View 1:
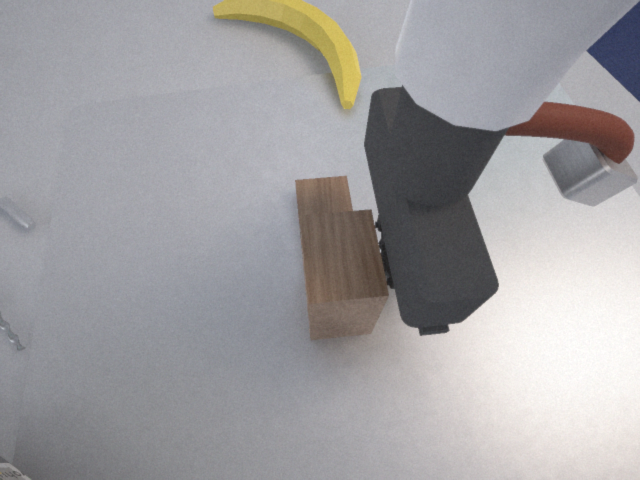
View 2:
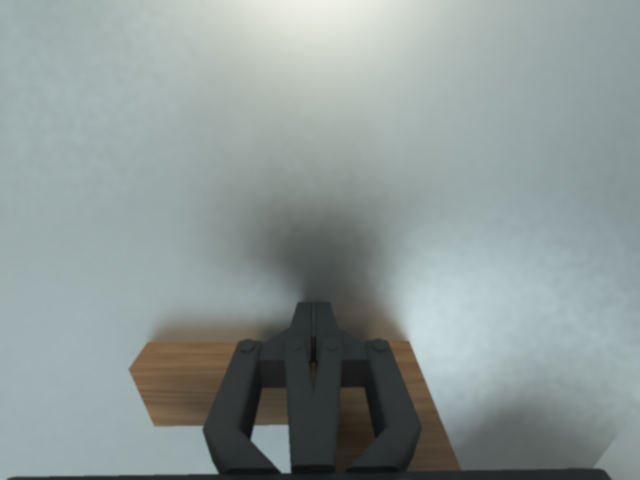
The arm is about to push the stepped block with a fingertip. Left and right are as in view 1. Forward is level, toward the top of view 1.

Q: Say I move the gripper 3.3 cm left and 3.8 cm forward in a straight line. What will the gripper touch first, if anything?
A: The stepped block
